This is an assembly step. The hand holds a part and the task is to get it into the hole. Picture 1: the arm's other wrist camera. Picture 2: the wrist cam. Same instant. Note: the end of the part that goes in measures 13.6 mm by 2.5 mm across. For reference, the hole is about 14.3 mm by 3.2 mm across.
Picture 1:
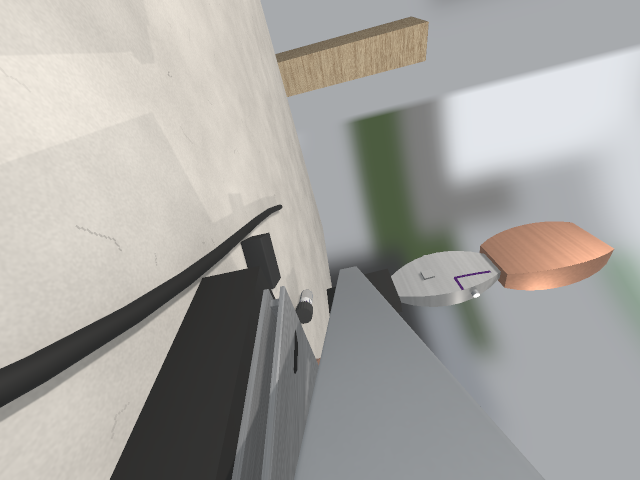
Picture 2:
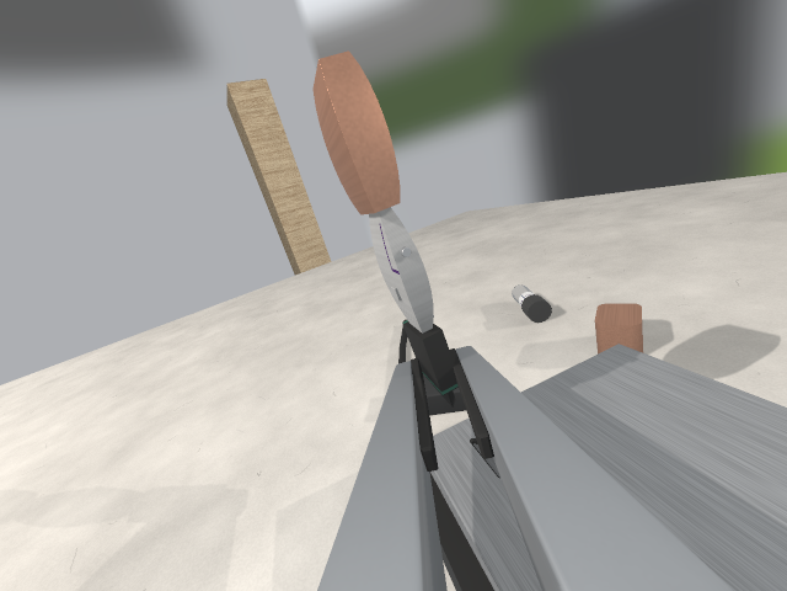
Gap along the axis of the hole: 13.0 mm
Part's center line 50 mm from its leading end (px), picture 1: (469,271)
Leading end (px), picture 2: (445,394)
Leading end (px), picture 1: (328,304)
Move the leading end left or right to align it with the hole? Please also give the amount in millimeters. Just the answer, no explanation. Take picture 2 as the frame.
Right, 7.8 mm
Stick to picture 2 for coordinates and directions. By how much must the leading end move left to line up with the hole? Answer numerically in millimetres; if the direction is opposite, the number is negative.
-7.8
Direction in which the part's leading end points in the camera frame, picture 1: [-0.96, 0.26, 0.11]
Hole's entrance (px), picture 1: (296,352)
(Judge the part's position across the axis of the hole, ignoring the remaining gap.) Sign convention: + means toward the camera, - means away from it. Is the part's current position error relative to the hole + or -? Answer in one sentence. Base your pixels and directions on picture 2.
The error is -.
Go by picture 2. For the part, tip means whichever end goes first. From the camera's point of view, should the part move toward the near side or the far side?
Toward the near side.
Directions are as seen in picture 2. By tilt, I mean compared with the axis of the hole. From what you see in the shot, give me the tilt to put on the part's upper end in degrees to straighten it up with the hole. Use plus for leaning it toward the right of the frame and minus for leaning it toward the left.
4°
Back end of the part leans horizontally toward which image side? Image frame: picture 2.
Left
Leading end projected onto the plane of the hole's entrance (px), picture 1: (294,311)
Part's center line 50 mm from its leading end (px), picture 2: (389,238)
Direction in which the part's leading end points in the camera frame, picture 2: [0.34, 0.89, 0.31]
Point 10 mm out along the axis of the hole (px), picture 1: (325,347)
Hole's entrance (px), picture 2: (489,454)
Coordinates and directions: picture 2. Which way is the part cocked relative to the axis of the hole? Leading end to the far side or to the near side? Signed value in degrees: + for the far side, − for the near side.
1
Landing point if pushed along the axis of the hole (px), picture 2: (454,427)
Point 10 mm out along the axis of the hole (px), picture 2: (482,426)
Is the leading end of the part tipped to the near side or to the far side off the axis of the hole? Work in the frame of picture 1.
Far side
